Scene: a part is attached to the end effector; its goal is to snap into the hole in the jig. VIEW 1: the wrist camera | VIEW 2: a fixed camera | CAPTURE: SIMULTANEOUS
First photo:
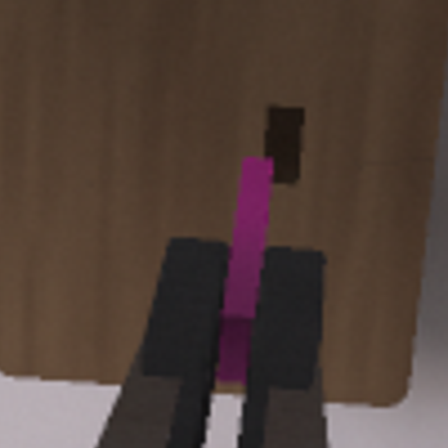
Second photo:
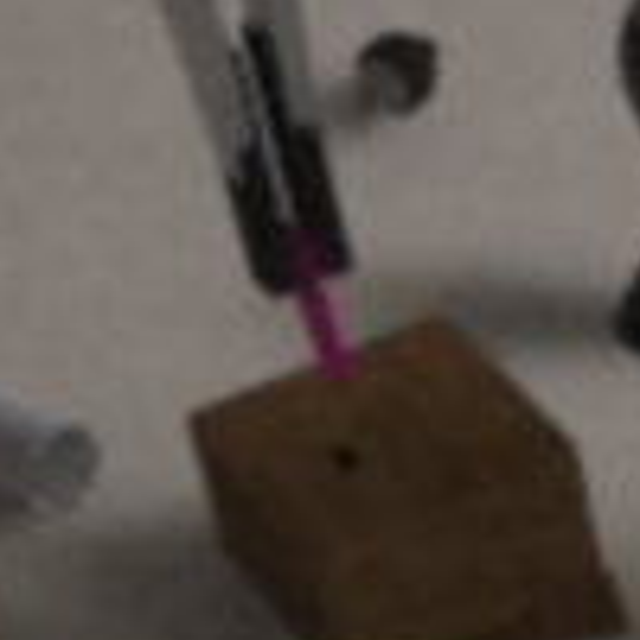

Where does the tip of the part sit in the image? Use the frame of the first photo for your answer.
(255, 190)
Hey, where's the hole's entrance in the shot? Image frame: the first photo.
(283, 145)
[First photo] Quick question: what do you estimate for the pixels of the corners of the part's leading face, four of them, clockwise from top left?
(243, 156), (273, 159), (267, 223), (238, 220)
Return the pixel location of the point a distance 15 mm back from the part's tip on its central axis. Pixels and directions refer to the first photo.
(245, 277)
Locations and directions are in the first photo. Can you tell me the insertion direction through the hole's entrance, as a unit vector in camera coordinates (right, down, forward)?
[0.02, -0.38, 0.93]
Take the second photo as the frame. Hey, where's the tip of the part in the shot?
(336, 371)
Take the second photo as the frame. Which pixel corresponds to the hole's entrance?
(344, 458)
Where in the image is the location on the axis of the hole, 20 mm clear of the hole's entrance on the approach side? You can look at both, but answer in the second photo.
(317, 360)
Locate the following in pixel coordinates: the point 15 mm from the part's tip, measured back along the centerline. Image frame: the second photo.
(308, 289)
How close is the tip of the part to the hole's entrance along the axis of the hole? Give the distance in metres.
0.018 m
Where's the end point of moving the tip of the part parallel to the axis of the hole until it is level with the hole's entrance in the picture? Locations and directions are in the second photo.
(359, 457)
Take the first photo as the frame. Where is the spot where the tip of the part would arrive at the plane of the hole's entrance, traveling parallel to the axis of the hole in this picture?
(265, 131)
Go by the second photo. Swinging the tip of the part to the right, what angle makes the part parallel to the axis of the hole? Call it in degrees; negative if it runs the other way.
-4
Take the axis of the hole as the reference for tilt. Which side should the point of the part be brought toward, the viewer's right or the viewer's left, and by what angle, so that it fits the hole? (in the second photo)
The viewer's left, 4°
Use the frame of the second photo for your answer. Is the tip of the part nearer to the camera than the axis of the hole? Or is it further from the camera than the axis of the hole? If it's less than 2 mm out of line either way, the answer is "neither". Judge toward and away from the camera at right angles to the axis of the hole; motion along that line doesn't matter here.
neither
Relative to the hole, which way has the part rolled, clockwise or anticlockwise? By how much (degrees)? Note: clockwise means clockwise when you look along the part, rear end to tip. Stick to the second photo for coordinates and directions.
Clockwise, 1°
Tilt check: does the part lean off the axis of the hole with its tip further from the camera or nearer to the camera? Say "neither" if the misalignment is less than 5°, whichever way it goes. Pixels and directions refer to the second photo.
Nearer
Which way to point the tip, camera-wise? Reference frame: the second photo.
Away from the camera.
